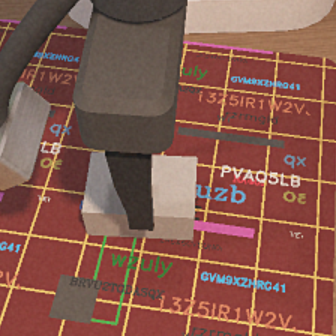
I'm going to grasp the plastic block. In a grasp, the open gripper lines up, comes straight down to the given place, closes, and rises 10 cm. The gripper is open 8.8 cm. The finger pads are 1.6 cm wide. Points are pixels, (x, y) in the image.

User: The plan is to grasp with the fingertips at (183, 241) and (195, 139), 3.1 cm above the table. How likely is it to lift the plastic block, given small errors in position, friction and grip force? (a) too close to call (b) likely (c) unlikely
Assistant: a
